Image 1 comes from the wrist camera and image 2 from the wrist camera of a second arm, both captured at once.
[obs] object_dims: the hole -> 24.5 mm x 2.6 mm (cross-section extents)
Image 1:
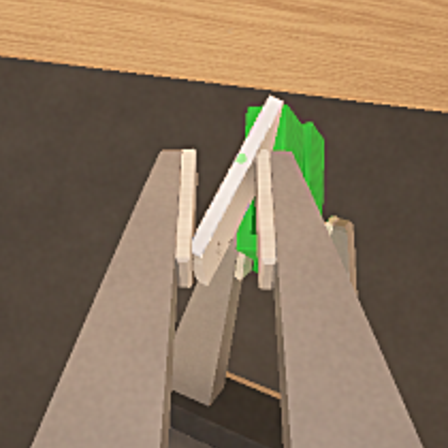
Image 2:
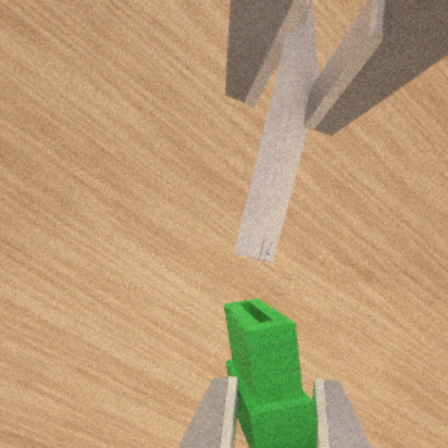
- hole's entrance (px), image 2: [253, 310]
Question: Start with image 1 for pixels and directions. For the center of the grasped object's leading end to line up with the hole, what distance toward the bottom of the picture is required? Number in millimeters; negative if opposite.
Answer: -12.6
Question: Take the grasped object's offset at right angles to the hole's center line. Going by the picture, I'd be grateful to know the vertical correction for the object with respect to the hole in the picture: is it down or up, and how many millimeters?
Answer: Up, 12.6 mm
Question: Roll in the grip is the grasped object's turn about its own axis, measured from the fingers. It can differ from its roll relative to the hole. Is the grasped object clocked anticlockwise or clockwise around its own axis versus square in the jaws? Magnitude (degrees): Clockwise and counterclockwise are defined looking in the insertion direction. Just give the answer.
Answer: clockwise, 27.2 degrees
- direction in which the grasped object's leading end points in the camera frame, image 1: [0.08, 0.35, 0.93]
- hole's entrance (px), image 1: [261, 174]
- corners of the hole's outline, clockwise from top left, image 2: [238, 303], [249, 301], [274, 320], [259, 323]
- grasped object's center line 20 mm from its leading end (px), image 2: [288, 131]
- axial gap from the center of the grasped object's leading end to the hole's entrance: 10.9 mm
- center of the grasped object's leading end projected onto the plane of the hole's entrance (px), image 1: [254, 237]
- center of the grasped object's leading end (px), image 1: [233, 223]
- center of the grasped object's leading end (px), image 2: [256, 259]
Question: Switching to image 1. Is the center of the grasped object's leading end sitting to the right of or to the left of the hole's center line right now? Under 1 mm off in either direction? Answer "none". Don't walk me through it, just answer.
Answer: left
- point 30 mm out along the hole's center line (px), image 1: [200, 117]
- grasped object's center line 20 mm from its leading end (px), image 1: [235, 195]
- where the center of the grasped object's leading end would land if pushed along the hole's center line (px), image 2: [264, 322]
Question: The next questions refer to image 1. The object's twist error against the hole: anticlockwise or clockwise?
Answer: The twist error is clockwise.
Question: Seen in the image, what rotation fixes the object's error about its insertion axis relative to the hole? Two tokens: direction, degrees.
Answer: anticlockwise 22.4
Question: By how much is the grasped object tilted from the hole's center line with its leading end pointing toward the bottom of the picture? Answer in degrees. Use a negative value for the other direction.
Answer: -3.6
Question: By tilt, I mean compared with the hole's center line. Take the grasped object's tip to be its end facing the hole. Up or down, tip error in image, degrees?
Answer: Up 3.6°
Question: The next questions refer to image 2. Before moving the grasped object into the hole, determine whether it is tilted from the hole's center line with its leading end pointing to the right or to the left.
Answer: left
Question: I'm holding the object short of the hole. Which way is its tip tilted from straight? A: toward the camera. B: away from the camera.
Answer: A
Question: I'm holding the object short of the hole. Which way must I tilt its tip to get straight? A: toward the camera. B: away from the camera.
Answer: B
